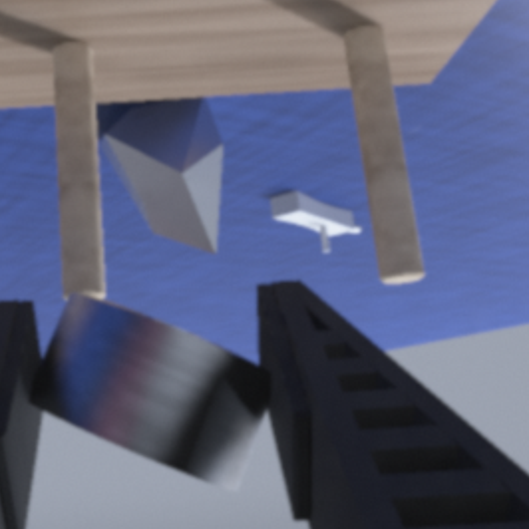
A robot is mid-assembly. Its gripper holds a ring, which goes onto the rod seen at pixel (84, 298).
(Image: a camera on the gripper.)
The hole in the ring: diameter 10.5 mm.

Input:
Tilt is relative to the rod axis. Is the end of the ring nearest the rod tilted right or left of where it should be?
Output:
right

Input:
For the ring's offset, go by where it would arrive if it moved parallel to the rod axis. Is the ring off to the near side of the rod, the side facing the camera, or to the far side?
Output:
near

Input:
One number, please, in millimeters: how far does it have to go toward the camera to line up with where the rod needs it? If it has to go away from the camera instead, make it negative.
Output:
-30.4 mm

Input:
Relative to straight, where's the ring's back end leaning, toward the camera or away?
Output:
It's leaning away from the camera.

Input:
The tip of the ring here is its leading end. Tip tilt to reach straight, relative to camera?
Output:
4° away from the camera.

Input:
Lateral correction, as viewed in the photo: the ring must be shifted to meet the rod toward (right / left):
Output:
Left

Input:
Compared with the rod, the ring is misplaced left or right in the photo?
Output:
Right
